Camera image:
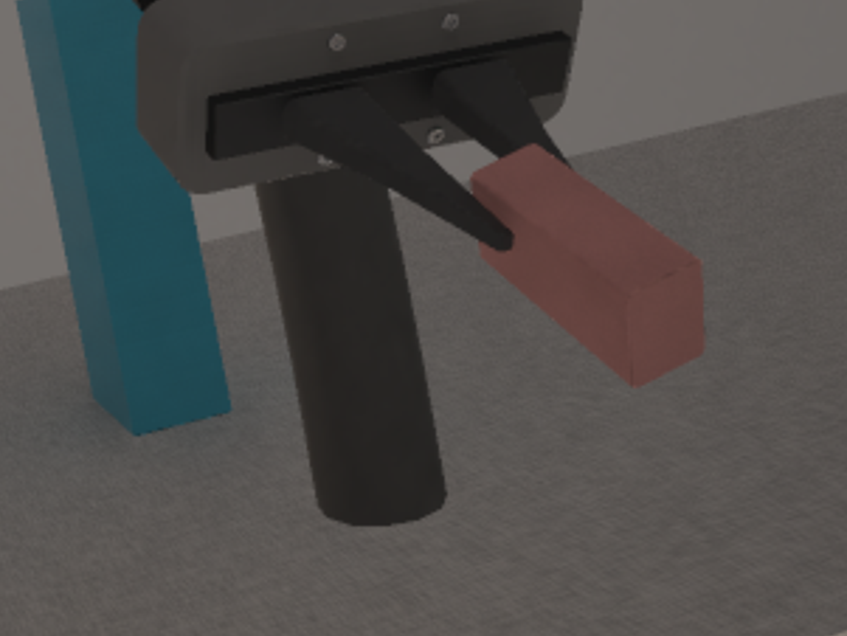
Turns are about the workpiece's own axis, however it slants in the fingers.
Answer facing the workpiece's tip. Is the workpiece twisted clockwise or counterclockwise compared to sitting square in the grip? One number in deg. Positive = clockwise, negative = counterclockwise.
-14
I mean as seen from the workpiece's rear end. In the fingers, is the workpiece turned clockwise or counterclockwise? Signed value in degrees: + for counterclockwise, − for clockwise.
-14
